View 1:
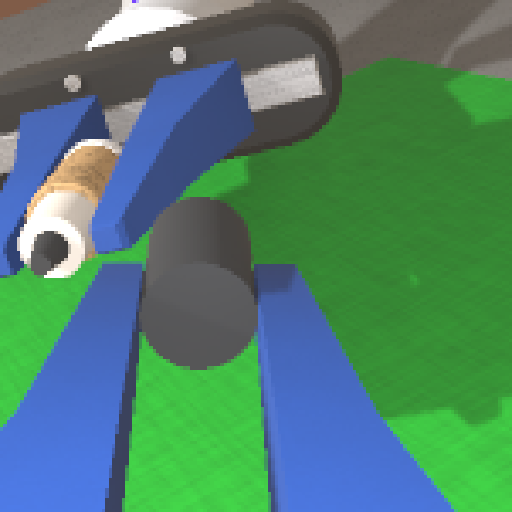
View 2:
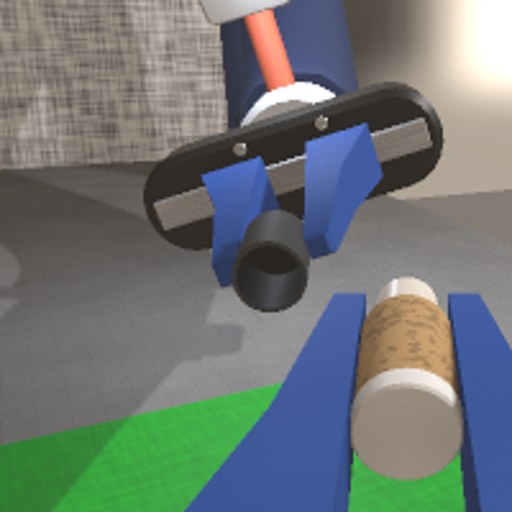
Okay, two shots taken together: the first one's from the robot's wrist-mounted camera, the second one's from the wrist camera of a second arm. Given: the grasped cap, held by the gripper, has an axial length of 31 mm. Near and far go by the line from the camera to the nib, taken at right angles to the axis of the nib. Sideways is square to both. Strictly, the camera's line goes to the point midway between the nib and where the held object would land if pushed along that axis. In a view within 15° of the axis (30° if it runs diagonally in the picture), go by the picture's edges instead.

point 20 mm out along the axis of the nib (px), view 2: (406, 258)
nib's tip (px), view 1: (39, 265)
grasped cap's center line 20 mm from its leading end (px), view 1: (199, 288)
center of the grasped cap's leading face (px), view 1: (199, 243)
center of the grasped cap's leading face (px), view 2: (269, 277)
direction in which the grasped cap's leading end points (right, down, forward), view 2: [0.09, 0.36, -0.93]
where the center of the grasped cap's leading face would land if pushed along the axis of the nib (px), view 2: (264, 290)
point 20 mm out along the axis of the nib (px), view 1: (12, 305)
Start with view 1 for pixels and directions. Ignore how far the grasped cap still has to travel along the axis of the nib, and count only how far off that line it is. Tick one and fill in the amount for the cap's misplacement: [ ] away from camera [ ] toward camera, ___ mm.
Toward camera, 22.5 mm
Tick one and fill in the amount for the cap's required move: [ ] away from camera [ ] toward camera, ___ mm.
Away from camera, 22.5 mm
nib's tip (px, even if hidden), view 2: (406, 288)
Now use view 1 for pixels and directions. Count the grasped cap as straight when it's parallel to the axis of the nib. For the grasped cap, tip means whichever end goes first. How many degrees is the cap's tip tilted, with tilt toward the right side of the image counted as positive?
-6.1°
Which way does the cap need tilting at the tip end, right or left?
Right
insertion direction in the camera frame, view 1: [0.09, -0.40, 0.91]
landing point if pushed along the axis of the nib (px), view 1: (204, 229)
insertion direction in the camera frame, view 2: [0.00, 0.42, -0.91]
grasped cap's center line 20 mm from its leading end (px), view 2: (274, 253)
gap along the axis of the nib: 0.79 cm
